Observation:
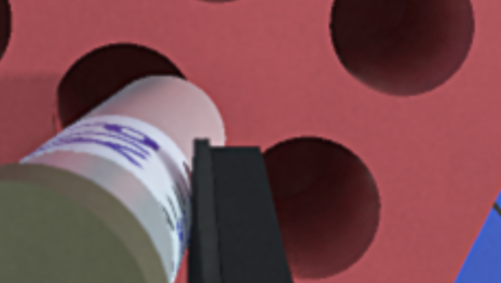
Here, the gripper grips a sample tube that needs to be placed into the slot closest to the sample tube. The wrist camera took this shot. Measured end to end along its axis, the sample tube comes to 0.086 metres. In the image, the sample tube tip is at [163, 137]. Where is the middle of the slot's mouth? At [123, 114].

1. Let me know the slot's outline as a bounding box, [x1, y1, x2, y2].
[52, 42, 195, 186]

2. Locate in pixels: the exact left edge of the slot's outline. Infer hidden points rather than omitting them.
[52, 114]

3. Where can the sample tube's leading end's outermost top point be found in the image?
[163, 81]

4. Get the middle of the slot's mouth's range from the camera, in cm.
16.4 cm

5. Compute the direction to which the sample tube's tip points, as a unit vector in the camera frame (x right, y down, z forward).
[0.14, 0.07, 0.99]

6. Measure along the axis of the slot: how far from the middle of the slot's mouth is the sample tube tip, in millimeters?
Hard to tell when looking along the axis: about 0 to 13 mm. A look from the side would help.

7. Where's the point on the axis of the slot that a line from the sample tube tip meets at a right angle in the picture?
[123, 122]

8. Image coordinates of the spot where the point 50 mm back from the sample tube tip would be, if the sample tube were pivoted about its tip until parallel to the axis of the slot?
[178, 273]

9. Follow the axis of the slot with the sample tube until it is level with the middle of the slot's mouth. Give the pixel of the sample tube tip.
[162, 129]

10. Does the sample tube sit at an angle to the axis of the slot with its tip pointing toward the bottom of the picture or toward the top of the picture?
down

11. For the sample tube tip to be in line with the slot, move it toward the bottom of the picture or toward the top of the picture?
up

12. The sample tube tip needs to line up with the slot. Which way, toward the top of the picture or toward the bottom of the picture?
up

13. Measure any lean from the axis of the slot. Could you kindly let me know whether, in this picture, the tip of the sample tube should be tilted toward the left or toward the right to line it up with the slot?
The tip should be tilted toward the left.

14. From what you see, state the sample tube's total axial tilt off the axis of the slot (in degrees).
8 degrees
